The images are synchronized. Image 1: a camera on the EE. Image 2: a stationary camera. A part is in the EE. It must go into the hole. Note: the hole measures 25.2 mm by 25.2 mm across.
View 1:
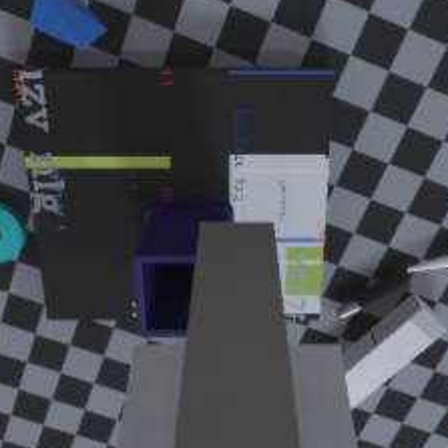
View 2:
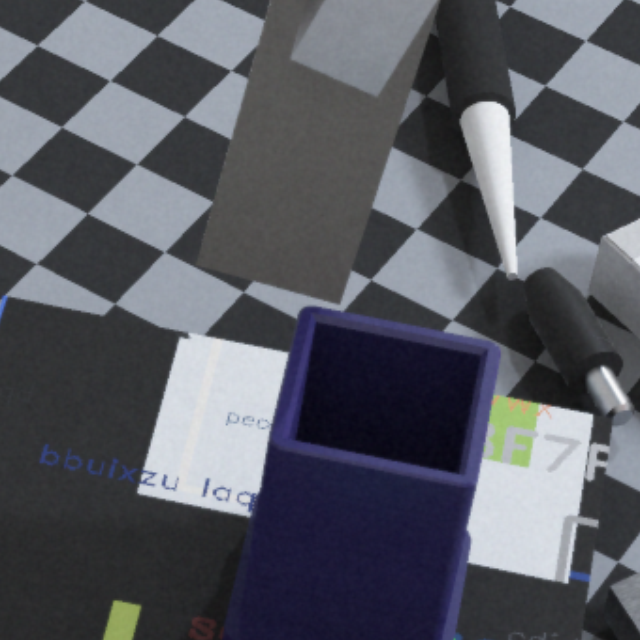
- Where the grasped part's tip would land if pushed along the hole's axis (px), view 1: (237, 242)
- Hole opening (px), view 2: (386, 392)
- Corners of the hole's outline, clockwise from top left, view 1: (141, 263), (217, 264), (218, 330), (145, 330)
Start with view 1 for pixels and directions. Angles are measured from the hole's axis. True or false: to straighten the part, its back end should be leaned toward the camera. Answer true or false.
true
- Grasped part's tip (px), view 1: (237, 253)
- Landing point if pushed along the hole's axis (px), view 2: (273, 279)
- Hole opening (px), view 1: (180, 298)
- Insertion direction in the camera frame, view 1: [0.00, -0.39, 0.92]
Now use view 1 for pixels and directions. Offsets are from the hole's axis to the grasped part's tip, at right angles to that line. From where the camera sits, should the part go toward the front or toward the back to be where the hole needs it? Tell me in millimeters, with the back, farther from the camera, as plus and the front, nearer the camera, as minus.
+22 mm
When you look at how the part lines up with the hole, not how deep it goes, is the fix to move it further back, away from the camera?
Yes
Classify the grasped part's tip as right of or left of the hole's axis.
Right
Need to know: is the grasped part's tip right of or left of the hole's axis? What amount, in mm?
16 mm right
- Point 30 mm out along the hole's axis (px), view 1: (172, 346)
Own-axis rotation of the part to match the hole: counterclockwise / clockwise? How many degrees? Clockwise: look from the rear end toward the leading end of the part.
0°
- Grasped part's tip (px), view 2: (280, 235)
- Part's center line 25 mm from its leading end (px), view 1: (237, 298)
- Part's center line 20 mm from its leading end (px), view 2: (309, 140)
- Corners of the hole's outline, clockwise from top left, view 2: (316, 317), (482, 350), (459, 470), (288, 435)
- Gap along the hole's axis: 9 mm
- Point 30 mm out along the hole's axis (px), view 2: (415, 246)
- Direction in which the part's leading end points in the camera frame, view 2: [-0.14, 0.69, 0.71]
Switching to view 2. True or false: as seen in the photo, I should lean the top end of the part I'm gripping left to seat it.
True
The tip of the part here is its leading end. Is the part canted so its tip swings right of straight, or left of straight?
Left
